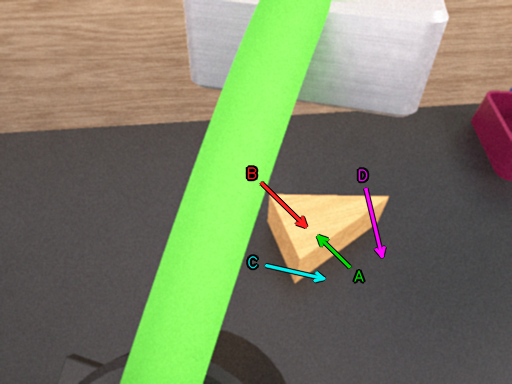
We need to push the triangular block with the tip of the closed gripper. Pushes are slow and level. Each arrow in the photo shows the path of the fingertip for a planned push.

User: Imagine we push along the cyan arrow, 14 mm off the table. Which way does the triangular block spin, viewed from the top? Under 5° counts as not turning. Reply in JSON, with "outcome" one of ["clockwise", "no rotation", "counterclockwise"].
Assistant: {"outcome": "counterclockwise"}
